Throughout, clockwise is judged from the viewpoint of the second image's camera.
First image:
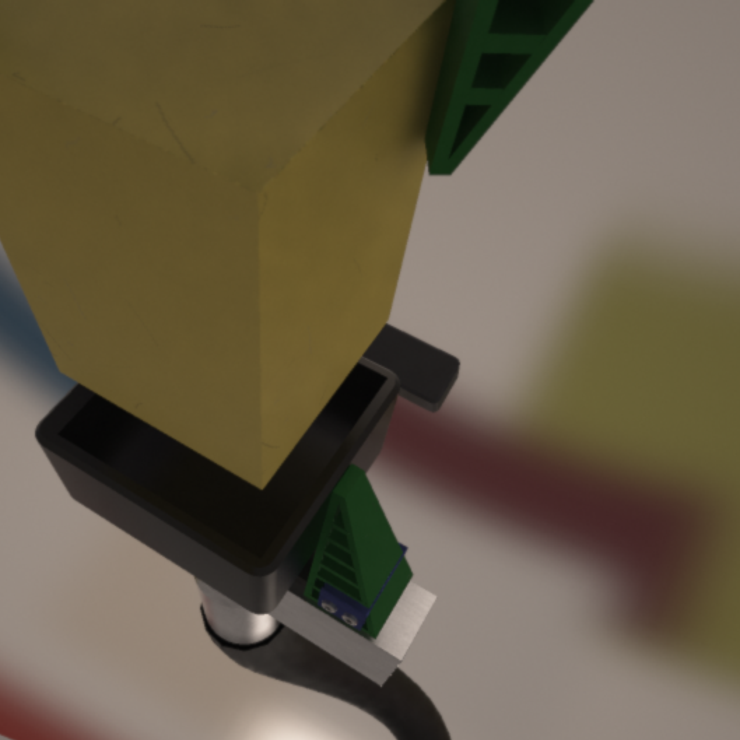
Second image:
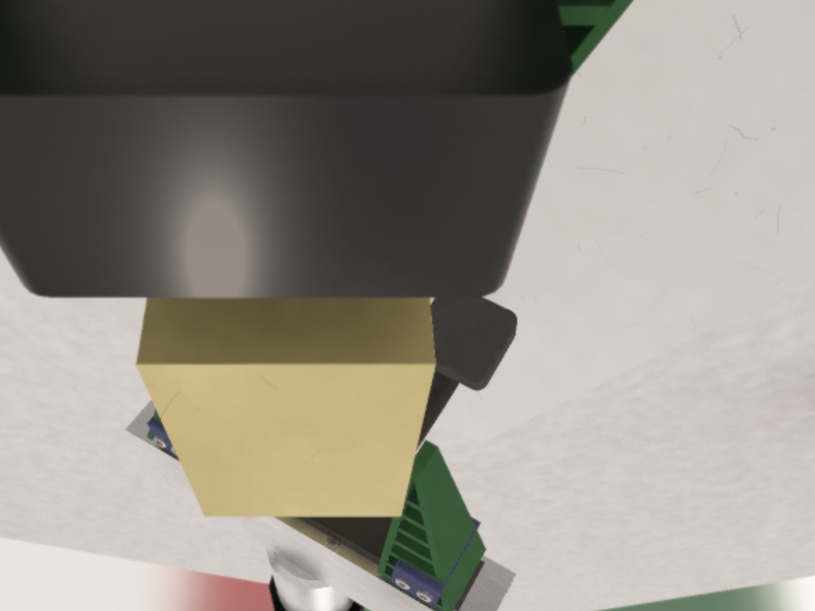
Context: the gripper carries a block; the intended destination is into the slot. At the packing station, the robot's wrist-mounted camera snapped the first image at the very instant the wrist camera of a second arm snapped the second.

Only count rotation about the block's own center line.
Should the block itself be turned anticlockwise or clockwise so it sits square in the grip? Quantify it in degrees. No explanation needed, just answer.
clockwise, 32 deg
